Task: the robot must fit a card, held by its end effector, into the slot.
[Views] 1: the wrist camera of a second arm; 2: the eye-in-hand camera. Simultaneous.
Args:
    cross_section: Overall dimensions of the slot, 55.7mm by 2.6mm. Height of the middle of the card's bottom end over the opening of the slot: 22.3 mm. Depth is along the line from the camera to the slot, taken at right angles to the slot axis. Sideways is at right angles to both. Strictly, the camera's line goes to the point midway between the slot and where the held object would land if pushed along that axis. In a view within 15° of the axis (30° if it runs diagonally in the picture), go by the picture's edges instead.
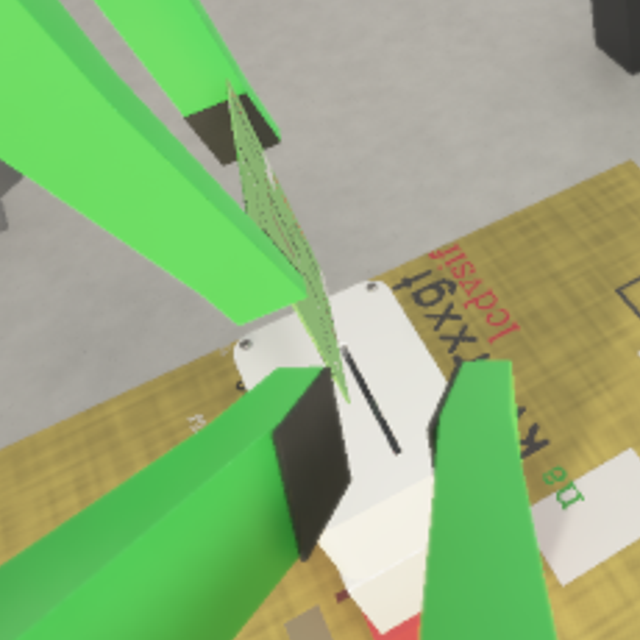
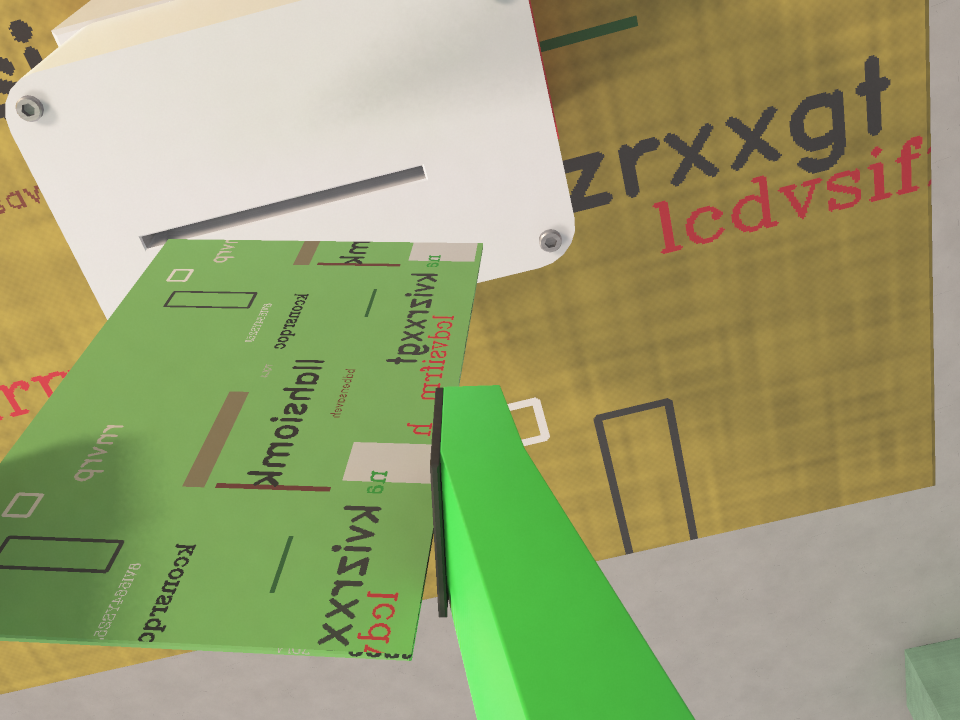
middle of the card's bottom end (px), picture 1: (335, 336)
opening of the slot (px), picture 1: (368, 395)
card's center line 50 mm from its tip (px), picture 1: (285, 240)
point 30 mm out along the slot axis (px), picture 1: (339, 341)
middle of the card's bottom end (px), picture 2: (324, 242)
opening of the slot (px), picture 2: (282, 208)
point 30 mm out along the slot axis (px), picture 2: (260, 280)
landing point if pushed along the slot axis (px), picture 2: (334, 192)
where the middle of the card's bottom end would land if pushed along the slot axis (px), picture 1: (356, 376)
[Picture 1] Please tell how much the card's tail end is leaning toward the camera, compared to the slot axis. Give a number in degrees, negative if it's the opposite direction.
8
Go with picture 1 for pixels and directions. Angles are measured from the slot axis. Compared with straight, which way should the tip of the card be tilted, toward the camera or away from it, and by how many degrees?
Toward the camera, 8°
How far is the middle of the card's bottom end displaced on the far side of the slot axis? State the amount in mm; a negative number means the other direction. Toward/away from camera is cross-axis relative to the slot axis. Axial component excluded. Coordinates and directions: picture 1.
10.4
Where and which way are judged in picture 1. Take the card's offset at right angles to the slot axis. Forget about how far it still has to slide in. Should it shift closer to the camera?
Yes
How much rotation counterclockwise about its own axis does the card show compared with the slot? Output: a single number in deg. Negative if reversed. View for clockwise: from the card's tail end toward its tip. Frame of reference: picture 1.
-12
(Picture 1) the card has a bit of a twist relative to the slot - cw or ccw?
cw
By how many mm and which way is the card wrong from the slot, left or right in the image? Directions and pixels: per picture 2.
8.6 mm right
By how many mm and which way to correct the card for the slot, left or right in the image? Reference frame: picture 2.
8.6 mm left
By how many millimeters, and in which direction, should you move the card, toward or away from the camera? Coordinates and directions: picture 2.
5.9 mm away from the camera
